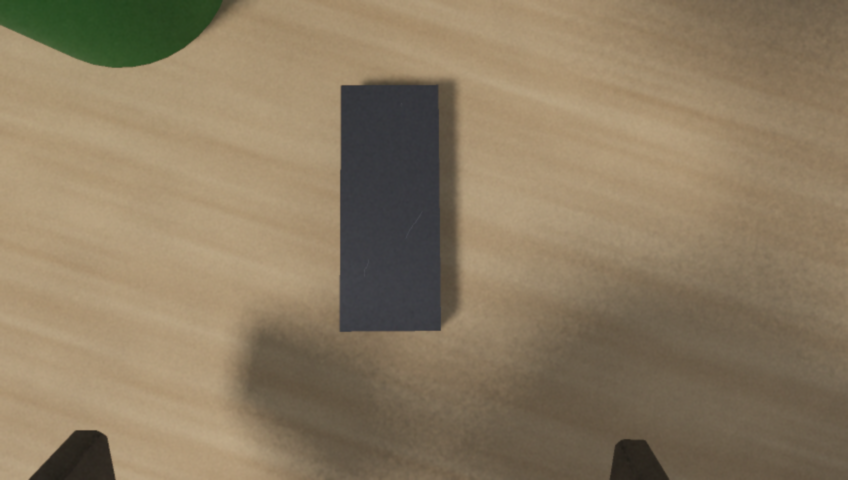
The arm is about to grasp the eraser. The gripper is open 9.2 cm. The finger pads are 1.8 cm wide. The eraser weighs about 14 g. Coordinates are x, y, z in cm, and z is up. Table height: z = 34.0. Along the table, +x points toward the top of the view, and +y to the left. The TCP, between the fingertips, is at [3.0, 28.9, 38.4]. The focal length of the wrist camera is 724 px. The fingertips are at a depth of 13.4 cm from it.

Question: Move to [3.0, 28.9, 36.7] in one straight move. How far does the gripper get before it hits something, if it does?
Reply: All the way

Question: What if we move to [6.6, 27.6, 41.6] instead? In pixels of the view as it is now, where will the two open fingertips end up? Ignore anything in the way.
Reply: [121, 261] and [748, 273]

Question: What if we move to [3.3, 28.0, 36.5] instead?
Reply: [196, 435] and [631, 442]

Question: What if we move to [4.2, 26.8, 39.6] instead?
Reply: [211, 406] and [751, 415]

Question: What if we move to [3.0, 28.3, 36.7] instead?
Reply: [175, 448] and [617, 456]
